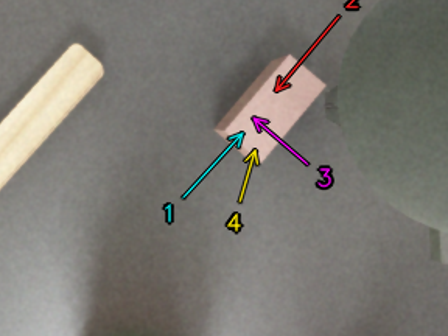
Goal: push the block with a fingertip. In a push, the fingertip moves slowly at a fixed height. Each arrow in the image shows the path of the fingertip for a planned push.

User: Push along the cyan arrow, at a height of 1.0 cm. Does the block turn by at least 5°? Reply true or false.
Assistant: false
